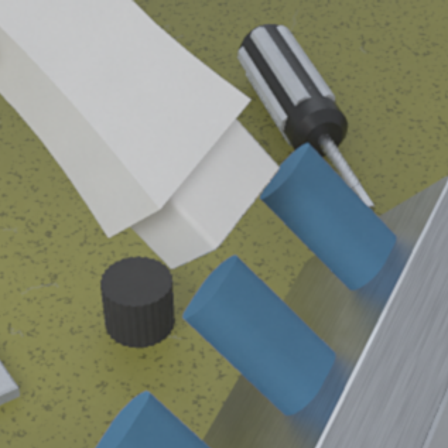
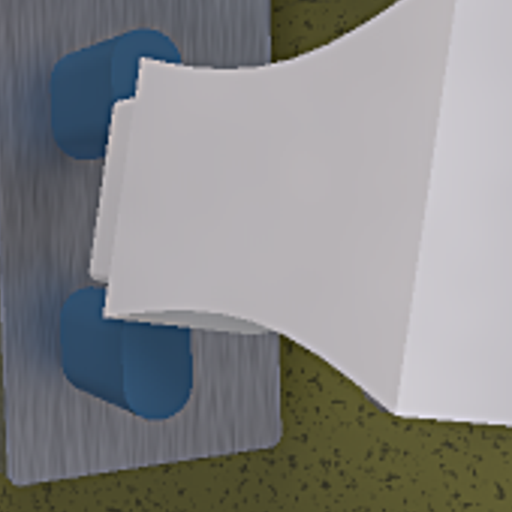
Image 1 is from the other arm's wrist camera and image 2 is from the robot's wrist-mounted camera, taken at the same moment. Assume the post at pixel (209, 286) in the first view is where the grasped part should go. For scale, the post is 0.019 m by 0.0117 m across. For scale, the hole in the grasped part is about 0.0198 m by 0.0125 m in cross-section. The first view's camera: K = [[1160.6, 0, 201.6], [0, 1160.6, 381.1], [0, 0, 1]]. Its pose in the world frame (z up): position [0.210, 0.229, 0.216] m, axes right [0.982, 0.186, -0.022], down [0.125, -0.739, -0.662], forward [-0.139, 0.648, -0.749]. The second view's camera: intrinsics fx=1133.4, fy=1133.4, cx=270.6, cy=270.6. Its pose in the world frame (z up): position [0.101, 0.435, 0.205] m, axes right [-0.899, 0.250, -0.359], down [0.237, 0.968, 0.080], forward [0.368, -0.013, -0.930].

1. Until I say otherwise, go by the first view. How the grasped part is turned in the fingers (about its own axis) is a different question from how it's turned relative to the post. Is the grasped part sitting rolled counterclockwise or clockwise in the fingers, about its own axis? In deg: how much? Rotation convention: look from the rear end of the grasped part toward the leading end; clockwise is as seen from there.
11° clockwise
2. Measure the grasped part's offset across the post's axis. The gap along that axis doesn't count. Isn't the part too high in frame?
Yes
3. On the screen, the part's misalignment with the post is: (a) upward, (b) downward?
(a) upward
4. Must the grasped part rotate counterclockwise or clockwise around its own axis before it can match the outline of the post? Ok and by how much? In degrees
11° counterclockwise
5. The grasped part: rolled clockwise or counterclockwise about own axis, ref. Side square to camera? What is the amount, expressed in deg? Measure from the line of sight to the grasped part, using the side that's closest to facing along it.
35° counterclockwise
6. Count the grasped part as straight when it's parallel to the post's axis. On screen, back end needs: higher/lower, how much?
Lower, 2°
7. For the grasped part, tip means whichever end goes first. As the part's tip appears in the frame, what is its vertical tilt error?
Tip tilted down
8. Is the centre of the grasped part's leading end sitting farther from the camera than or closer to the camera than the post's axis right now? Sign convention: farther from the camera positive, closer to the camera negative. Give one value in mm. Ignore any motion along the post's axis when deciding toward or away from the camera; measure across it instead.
10.9
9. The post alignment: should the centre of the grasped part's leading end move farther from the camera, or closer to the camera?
closer
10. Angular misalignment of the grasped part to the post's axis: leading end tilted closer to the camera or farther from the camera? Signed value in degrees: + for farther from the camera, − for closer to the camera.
1
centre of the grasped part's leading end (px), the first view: (225, 219)
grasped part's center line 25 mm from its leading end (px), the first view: (145, 133)
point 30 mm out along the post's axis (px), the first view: (105, 185)
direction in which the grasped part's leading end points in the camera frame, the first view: [0.67, 0.68, 0.30]
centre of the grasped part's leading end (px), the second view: (162, 199)
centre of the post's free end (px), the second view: (148, 91)
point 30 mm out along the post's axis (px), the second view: (235, 71)
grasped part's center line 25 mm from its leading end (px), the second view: (229, 201)
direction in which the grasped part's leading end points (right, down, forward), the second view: [-0.43, -0.06, 0.90]
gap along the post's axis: 5.5 mm
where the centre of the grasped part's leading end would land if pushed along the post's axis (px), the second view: (148, 199)
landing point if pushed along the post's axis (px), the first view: (243, 236)
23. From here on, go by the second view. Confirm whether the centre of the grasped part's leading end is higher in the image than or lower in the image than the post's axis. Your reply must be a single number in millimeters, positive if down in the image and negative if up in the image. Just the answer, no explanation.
16.4
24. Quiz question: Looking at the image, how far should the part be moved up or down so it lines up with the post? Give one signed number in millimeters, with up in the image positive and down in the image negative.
+16.4 mm
